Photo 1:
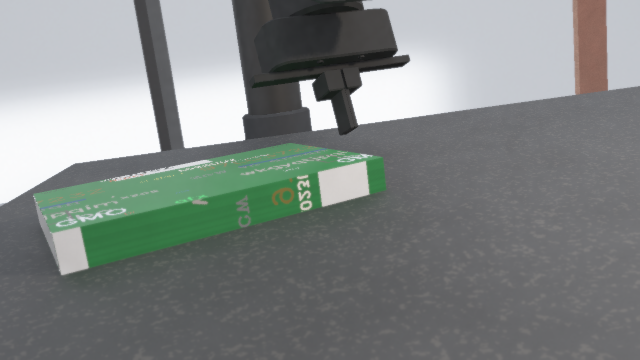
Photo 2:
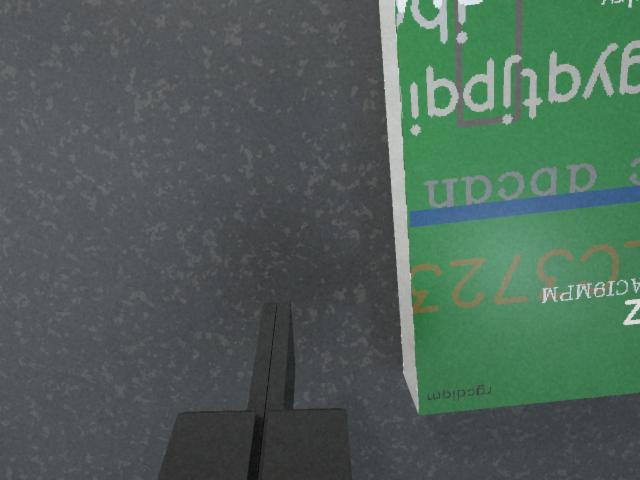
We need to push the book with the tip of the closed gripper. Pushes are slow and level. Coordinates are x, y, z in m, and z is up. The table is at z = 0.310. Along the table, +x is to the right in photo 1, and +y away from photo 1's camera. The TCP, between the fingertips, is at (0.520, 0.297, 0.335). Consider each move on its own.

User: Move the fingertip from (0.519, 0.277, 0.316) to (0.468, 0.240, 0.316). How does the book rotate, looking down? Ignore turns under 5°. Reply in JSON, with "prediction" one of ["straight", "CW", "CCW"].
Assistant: {"prediction": "straight"}

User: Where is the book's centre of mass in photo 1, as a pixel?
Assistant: (205, 192)

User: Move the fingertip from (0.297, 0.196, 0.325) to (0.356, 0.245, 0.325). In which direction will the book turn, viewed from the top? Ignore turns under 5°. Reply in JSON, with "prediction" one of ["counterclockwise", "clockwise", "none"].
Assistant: {"prediction": "clockwise"}

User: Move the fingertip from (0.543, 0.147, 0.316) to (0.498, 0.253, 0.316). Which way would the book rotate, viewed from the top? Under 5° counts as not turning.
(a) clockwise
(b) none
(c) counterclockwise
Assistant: c

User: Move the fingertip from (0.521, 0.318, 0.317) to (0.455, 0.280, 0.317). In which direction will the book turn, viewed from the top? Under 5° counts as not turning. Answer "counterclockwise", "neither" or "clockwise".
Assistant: counterclockwise

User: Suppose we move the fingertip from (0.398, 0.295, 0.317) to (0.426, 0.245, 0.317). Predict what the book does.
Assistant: It slides, and turns clockwise by about 10° (seen from above).

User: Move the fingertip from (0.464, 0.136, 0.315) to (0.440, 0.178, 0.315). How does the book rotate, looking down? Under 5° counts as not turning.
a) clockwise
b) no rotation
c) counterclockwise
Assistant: b

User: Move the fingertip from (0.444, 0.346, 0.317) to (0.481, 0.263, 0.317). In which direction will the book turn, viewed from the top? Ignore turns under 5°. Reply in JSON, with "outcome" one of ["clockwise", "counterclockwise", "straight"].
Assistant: {"outcome": "clockwise"}
